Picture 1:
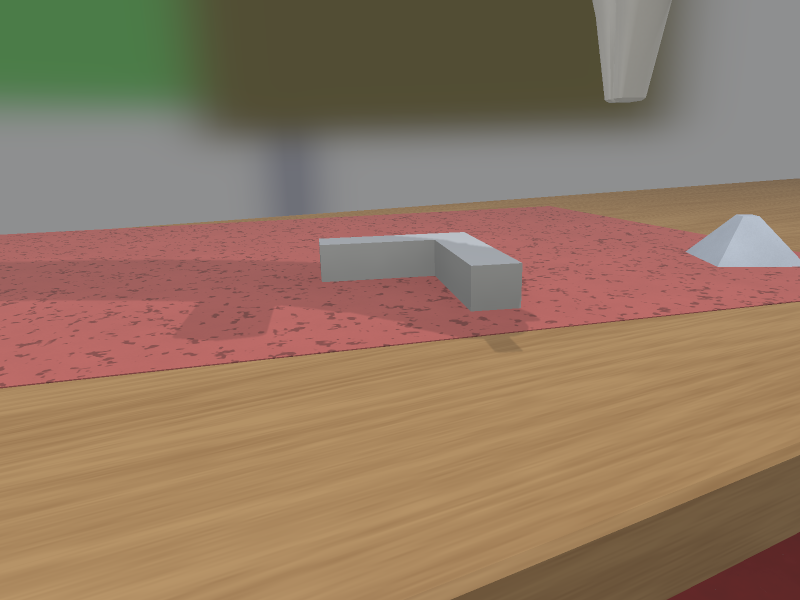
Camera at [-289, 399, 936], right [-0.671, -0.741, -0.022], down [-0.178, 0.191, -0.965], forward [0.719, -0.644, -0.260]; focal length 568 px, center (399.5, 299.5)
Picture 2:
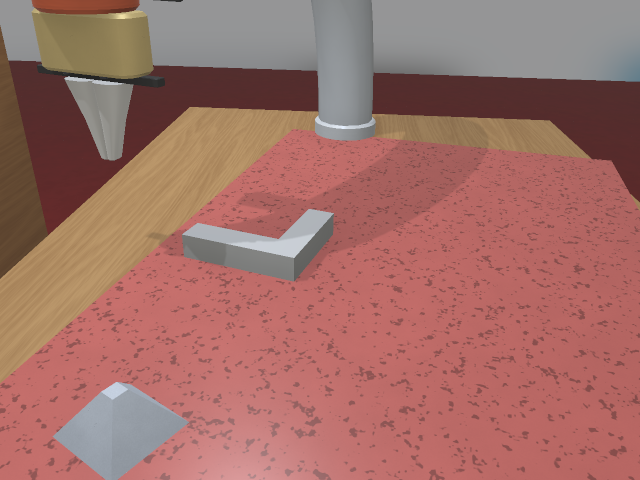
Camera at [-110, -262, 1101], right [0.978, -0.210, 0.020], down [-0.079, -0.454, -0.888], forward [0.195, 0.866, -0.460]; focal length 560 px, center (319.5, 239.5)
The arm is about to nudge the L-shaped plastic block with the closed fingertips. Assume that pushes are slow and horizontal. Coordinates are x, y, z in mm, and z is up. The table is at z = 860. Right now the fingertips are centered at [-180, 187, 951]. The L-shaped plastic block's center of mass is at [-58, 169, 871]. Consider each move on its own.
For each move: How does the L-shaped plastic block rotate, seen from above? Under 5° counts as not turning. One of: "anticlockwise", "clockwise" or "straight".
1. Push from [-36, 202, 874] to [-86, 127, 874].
straight
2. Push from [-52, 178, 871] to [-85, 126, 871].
straight
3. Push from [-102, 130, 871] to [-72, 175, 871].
clockwise
